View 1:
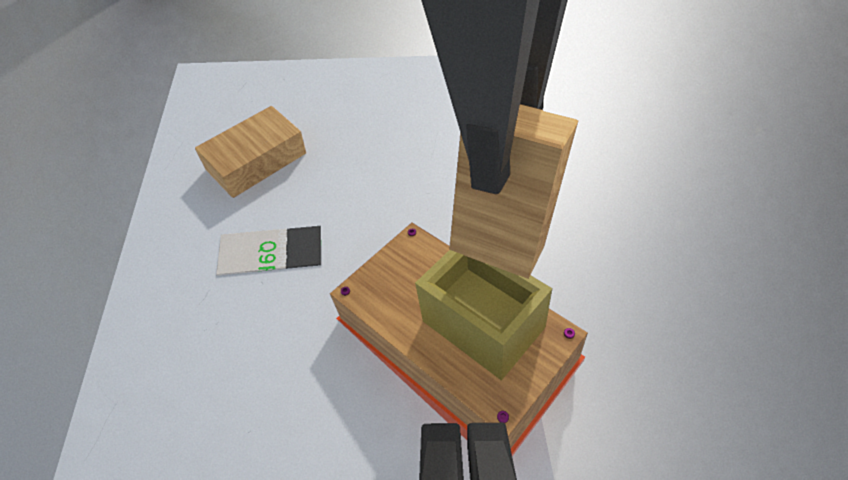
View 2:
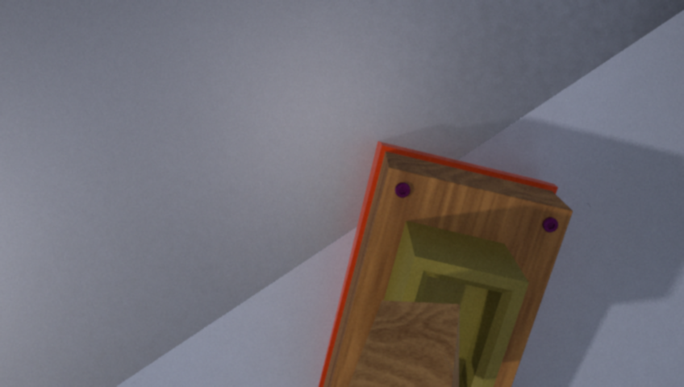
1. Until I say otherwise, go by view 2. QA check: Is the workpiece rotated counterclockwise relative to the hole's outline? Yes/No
Yes
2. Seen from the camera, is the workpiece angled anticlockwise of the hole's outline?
Yes
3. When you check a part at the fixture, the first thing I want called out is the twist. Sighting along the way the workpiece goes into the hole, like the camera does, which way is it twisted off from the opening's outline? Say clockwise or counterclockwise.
counterclockwise
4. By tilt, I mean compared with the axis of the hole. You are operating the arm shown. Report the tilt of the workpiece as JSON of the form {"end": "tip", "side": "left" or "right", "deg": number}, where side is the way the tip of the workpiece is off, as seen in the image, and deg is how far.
{"end": "tip", "side": "right", "deg": 10}
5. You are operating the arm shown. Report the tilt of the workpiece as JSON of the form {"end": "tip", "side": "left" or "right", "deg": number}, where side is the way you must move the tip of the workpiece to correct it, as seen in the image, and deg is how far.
{"end": "tip", "side": "left", "deg": 10}
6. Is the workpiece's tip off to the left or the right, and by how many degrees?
The right, 10°
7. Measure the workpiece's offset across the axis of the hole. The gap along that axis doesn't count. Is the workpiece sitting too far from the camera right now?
No
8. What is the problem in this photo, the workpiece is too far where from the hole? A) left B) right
A
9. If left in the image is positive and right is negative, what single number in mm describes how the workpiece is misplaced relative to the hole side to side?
+8.2 mm
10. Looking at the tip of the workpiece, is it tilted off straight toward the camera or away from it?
Away
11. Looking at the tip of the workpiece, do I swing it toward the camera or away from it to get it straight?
Toward
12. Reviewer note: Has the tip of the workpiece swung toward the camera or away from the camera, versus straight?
The tip has swung 5° away from the camera.
